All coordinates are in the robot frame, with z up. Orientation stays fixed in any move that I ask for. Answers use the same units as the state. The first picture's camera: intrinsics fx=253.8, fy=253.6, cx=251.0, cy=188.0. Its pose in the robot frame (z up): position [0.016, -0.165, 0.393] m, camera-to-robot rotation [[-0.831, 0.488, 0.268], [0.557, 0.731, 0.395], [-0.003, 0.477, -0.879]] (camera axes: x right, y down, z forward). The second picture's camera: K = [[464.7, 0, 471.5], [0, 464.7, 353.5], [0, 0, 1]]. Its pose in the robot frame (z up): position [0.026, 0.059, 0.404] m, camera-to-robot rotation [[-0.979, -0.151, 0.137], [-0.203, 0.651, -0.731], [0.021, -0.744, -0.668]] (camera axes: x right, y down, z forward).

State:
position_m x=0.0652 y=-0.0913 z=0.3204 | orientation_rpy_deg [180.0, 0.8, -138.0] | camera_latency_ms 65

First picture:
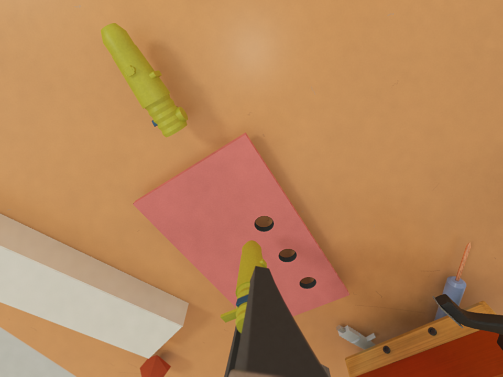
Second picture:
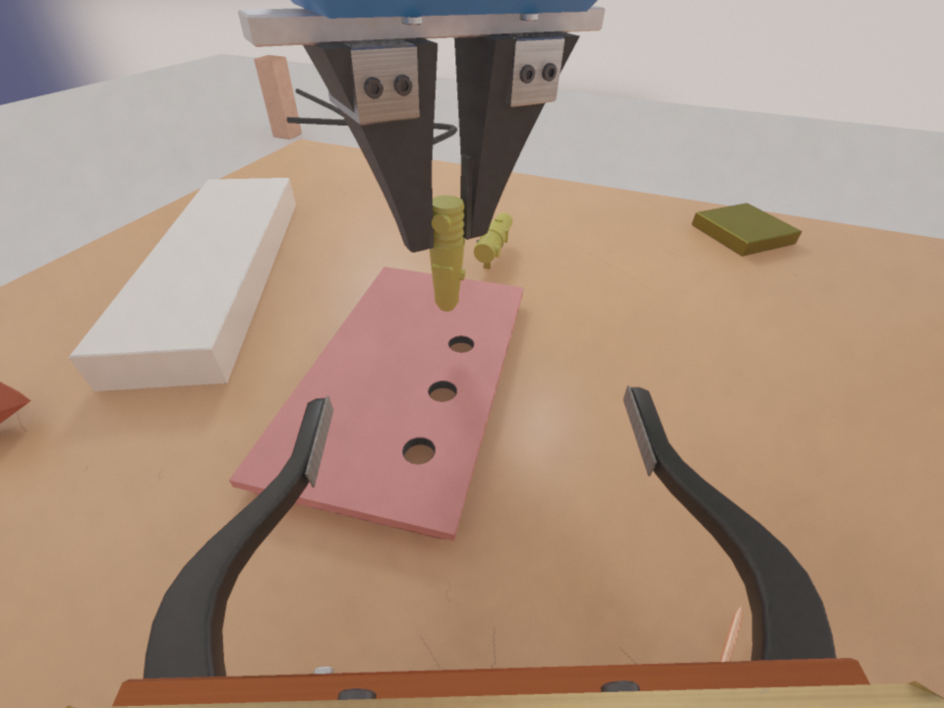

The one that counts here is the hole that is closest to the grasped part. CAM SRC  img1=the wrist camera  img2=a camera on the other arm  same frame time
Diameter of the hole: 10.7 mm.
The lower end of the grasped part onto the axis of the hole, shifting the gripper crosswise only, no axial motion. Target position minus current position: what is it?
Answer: x=-0.0068 y=0.0027 z=0.0000
